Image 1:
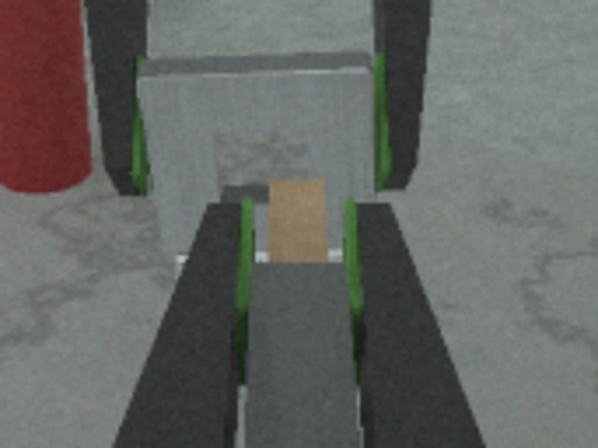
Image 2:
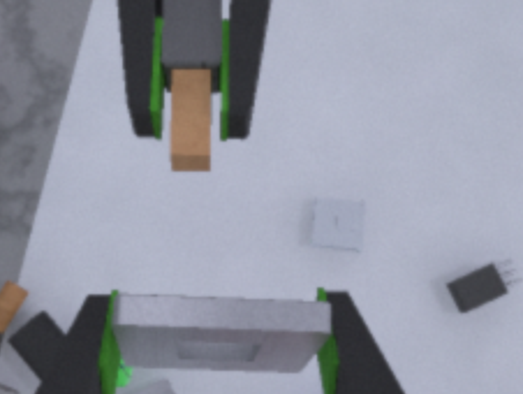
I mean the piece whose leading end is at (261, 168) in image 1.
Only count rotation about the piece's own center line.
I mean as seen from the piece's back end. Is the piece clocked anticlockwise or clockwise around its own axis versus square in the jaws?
Clockwise
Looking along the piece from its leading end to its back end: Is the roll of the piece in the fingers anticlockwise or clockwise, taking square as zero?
Anticlockwise
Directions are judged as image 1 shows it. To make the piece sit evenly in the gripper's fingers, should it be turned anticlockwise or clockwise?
Clockwise
